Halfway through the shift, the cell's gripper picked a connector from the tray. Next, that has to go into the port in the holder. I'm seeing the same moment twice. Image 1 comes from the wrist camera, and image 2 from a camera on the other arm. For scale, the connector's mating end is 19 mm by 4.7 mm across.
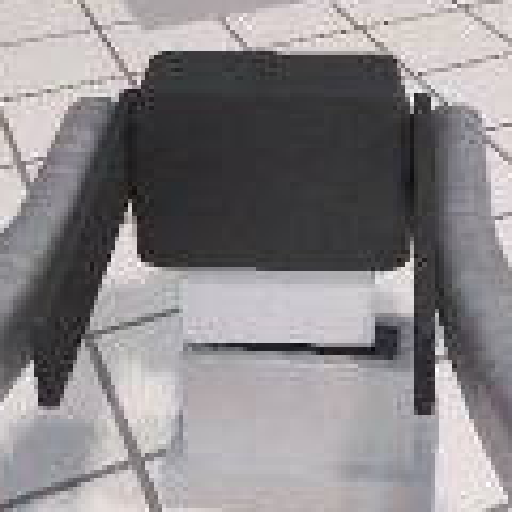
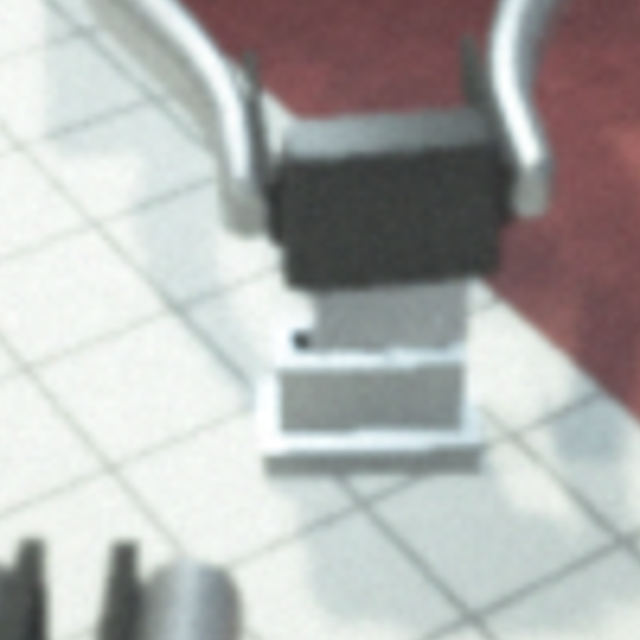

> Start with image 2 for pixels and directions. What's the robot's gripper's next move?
Tilt the connector's upper end 4° closer to the camera, pivoting on its bottom. Twist it 5° clockwise, as seen from its upper end. Move the connector 2.4 mm left. Then slide it straight in.
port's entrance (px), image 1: (302, 336)
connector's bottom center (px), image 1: (279, 328)
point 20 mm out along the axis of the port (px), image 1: (297, 162)
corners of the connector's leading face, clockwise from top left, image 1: (188, 310), (375, 313), (374, 346), (180, 343)
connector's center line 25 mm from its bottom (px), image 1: (272, 116)
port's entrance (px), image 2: (369, 340)
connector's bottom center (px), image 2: (389, 340)
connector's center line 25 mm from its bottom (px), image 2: (387, 166)
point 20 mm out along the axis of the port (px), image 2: (371, 209)
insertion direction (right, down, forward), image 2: [0.01, 0.78, 0.63]
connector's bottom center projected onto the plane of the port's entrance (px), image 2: (389, 343)
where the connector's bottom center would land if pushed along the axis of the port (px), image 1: (279, 331)
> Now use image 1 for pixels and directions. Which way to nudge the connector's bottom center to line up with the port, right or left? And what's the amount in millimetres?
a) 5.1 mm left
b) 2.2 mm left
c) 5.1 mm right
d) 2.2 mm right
d
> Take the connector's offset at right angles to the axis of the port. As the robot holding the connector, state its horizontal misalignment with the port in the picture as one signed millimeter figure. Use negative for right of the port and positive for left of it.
+2.2 mm
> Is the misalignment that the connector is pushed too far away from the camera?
Yes
